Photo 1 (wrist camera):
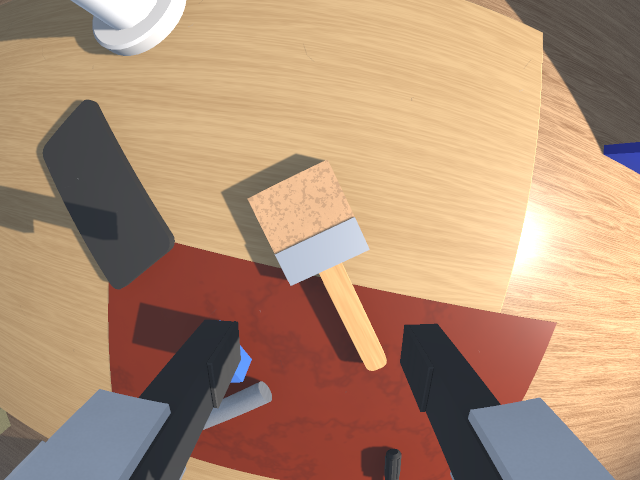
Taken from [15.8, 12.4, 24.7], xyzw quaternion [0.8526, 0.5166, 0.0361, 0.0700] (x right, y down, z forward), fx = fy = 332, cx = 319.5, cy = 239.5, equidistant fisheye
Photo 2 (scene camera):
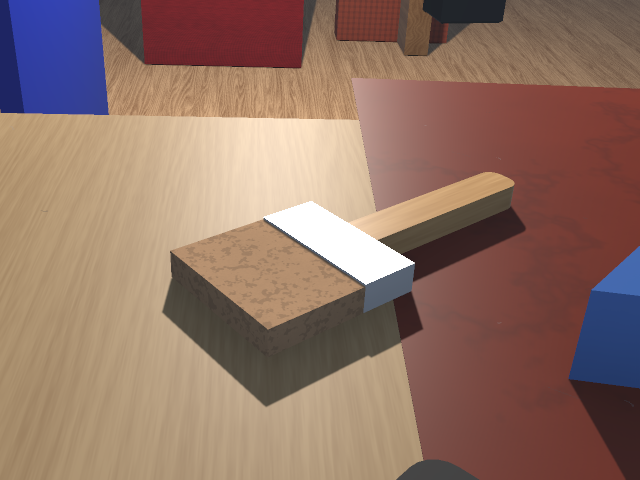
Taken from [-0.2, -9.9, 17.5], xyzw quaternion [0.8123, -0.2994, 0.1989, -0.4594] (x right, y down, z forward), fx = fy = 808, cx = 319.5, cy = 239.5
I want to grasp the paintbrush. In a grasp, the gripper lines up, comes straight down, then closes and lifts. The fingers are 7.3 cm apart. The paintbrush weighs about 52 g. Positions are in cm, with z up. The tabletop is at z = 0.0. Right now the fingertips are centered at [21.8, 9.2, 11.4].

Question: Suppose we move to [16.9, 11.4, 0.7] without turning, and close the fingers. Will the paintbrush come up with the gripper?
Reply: No

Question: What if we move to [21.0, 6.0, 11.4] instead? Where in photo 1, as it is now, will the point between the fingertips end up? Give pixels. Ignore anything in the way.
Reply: [251, 358]

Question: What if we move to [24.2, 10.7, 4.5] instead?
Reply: [359, 316]

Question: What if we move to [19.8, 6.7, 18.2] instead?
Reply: [202, 431]

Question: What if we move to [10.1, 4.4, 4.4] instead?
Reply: [174, 170]
